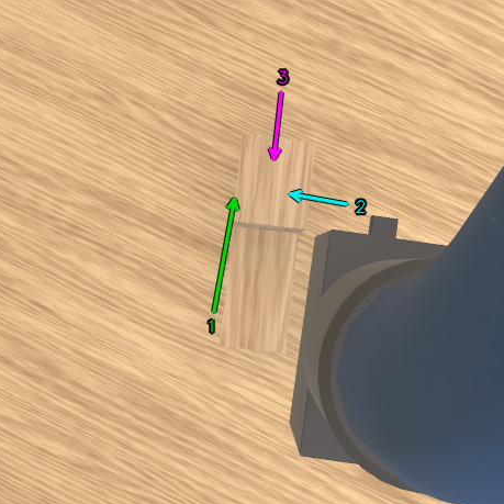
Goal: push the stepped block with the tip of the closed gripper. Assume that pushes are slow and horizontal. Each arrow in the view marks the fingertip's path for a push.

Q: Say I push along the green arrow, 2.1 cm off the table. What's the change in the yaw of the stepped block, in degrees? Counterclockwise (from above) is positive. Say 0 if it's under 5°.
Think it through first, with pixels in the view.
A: The push goes from (214, 311) to (234, 199).
In the view, it goes mostly up.
The center of mass is at (268, 213).
The push's line passes left of the center of mass.
Pushing up, left of the center of mass, turns it clockwise.
Answer: -31
